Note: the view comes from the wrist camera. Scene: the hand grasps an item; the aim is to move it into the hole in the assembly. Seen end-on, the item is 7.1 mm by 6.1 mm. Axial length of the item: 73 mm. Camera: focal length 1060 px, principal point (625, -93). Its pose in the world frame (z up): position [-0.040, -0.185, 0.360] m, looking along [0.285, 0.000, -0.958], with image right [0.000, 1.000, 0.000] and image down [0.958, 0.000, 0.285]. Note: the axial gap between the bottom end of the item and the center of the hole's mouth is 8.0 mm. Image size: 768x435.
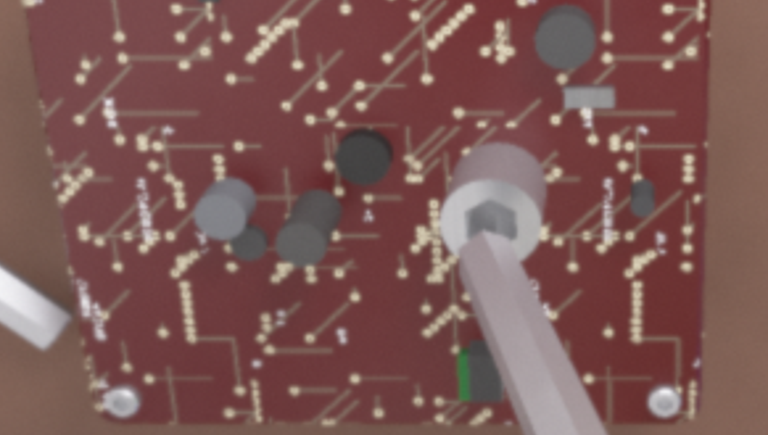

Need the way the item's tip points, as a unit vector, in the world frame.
[0.01, -0.37, -0.93]

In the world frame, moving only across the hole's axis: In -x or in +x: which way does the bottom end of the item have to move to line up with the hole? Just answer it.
+x

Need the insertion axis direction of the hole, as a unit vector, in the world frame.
[0.00, 0.00, -1.00]

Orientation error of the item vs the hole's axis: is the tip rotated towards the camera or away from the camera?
Away

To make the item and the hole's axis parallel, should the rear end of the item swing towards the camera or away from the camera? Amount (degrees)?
Away, 5 degrees

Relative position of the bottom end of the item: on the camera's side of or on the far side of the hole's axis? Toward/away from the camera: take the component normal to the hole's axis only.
Camera's side

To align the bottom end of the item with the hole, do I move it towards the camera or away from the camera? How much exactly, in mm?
Away, 1 mm
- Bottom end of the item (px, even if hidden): (482, 253)
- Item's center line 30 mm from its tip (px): (559, 423)
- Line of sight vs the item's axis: 36 degrees
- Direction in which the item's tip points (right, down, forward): [-0.37, -0.26, 0.89]
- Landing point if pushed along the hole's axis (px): (490, 216)
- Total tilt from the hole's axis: 22 degrees
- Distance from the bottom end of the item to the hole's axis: 1 mm
